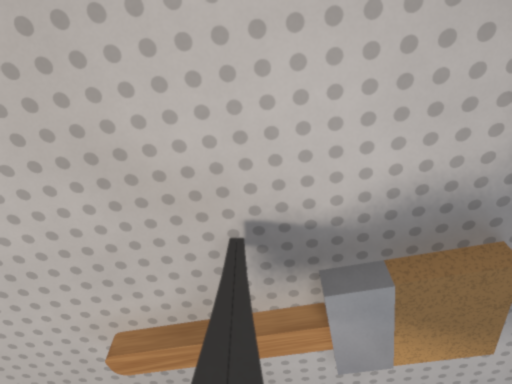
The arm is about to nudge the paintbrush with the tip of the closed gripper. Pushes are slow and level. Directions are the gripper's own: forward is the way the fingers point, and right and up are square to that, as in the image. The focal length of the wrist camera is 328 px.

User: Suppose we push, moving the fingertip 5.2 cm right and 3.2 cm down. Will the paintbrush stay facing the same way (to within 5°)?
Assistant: No

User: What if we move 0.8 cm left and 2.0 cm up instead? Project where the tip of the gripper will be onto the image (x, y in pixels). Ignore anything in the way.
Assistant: (210, 203)

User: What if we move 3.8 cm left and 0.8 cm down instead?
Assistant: (133, 264)

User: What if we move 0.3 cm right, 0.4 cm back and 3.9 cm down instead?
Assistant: (246, 321)
